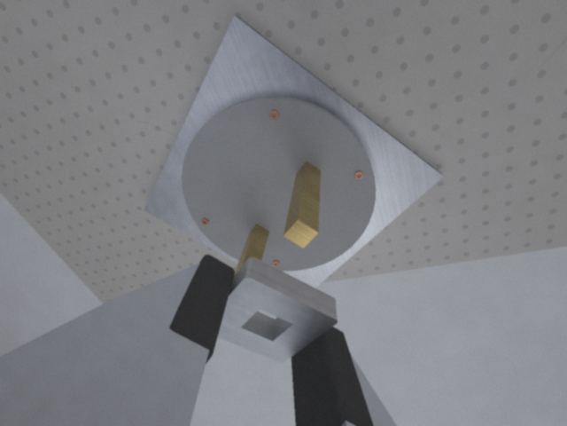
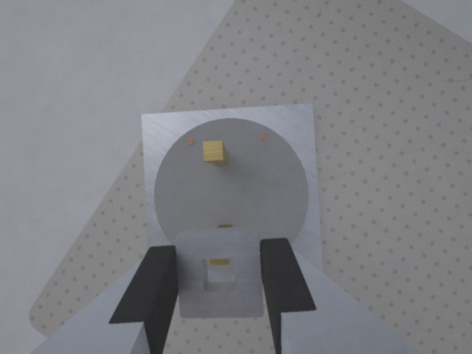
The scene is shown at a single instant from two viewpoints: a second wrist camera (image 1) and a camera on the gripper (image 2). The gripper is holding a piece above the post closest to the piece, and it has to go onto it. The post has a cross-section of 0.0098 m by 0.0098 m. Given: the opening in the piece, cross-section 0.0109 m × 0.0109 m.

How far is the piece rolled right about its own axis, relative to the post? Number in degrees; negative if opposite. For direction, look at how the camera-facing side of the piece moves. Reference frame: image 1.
-0.6
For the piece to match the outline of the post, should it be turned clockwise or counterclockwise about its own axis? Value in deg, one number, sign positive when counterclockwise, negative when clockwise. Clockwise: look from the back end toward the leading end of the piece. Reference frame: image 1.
-0.6
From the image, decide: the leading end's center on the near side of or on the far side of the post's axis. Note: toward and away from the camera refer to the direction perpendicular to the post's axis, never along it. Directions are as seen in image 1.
Far side
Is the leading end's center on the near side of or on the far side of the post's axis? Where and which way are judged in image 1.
Far side
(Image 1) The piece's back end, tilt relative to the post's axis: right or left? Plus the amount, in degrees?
3.3° right
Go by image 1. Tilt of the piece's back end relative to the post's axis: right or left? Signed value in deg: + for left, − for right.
-3.3
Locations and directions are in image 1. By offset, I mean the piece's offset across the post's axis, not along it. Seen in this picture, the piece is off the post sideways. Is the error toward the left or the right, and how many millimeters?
Toward the left, 7 mm
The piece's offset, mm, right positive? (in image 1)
-7 mm
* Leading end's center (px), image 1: [269, 303]
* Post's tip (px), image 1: [300, 234]
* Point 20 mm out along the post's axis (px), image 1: [296, 270]
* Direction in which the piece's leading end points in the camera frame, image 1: [0.08, -0.57, 0.82]
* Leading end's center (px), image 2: [221, 267]
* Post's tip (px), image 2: [218, 255]
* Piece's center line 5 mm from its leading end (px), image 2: [219, 272]
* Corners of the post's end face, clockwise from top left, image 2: [208, 246], [227, 245], [228, 264], [209, 265]
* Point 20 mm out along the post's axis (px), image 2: [214, 270]
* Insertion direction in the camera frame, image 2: [0.03, 0.02, 1.00]
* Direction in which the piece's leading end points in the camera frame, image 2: [0.10, 0.02, 0.99]
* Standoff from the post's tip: 33 mm
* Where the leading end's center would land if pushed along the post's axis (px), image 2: [227, 243]
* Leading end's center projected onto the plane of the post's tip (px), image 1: [282, 237]
